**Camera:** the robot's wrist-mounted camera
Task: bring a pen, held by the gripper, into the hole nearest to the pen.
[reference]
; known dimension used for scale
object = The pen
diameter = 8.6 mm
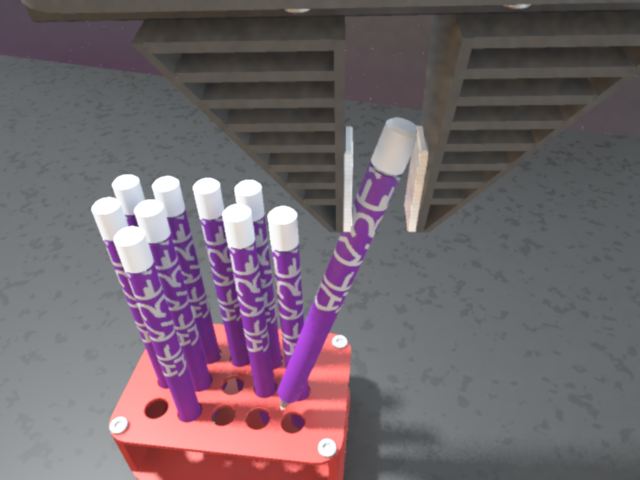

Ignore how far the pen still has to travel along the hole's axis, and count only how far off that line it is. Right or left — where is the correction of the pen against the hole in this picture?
Right

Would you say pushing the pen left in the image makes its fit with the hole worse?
Yes

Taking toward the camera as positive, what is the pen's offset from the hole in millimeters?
-2.2 mm

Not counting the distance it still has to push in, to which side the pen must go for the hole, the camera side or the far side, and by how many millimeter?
To the camera side, 2.2 mm.

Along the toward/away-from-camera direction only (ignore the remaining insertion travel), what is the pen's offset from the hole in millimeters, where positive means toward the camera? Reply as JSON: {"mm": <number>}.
{"mm": -2.2}

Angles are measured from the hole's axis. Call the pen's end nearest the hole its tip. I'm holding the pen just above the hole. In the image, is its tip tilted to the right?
No

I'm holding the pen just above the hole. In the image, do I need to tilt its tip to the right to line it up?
Yes
